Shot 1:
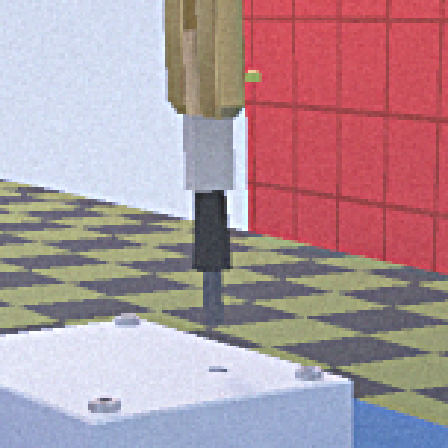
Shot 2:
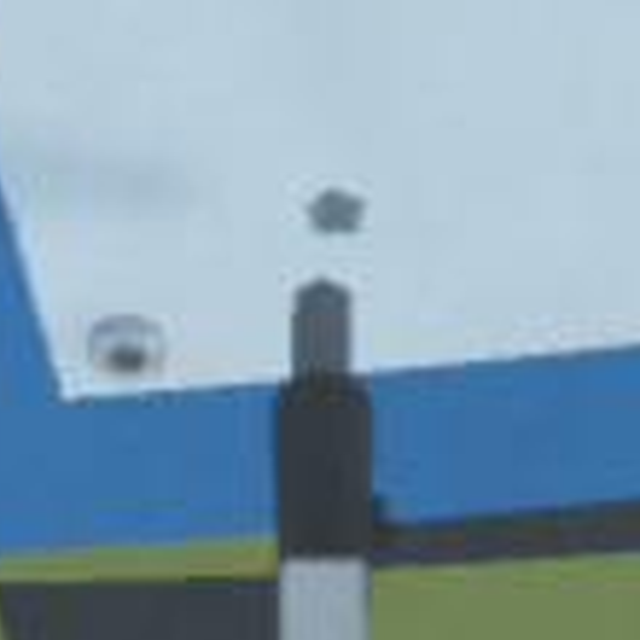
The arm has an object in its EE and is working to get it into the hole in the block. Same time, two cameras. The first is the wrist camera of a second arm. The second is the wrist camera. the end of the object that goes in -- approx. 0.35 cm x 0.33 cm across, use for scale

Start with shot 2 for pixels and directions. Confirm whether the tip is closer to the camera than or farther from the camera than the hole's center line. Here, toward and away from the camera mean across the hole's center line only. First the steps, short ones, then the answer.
Shot 2: tip at (322, 297), hole at (334, 215)
Shot 1: tip at (213, 323), hole at (218, 369)
Let g be the gap along the axis, d the offset away from shot 2's camera, and s the offset to the right in shot 2
s ≈ -0.9 mm
In shot 2 it looks 4.8 mm out along the axis: 0.67 g + 0.74 d = 4.8
In shot 1 it looks 8.0 mm out along the axis: 0.98 g + 0.09 d + 0.18 s = 8.0
Solving: g = 8.4 mm, d = -1.1 mm
So: closer
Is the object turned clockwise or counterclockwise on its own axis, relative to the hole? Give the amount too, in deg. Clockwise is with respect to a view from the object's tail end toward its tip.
Can't tell exactly from this view: probably between 12° clockwise and 22° counterclockwise. A closer look or another angle would help.
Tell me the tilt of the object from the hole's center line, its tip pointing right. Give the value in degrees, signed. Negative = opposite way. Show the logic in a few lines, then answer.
Tip at (322, 297)
20 mm back along its center line: (323, 564)
If it were straight, that would be at (327, 566)
The difference has a component of 4.2 px left
At about 19.36 px/mm, that's 4.2 / 19.36 = 0.2 mm
Its tail end leans asin(0.2 / 20) = 1° that way, so its tip points right
So: 1
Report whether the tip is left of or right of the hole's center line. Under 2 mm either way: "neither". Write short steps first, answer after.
Tip at (322, 297), hole at (334, 215)
Gap along the axis ≈ 8.5 mm
Pushed straight in, it lands at (320, 201)
Its miss has a component of 14.1 px left
Scale that way ≈ 16.16 px/mm
Offset = 14.1 / 16.16 = 0.9 mm
So: neither
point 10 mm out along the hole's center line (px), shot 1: (217, 313)
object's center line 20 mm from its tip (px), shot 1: (210, 206)
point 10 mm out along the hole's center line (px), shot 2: (337, 329)
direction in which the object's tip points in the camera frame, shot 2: [0.01, -0.59, 0.81]
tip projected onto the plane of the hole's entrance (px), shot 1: (215, 371)
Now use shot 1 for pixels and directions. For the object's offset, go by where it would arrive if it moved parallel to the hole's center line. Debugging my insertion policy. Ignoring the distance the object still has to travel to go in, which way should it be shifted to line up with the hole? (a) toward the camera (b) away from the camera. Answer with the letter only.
b
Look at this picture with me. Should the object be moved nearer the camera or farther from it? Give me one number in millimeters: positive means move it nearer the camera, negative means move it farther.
-1.3 mm
